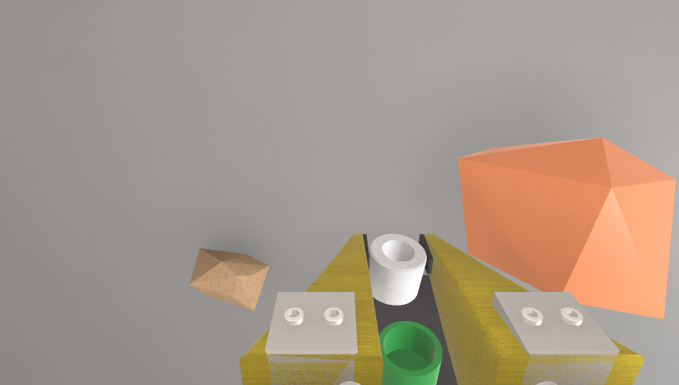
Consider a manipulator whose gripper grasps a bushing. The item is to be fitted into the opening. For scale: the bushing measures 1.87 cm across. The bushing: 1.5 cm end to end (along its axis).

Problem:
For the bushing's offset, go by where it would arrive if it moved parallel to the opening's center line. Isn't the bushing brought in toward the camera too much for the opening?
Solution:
No
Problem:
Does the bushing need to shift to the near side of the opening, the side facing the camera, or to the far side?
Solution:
near
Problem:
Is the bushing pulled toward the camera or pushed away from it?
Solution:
pushed
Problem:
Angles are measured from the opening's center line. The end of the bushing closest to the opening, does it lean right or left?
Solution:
It leans left.
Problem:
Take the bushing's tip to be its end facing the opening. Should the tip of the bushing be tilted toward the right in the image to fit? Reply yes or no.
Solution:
yes
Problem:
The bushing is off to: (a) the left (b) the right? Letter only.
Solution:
a
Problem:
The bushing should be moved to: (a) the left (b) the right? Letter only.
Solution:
b
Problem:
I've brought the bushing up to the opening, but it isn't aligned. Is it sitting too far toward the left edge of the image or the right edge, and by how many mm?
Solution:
The left edge, 9 mm
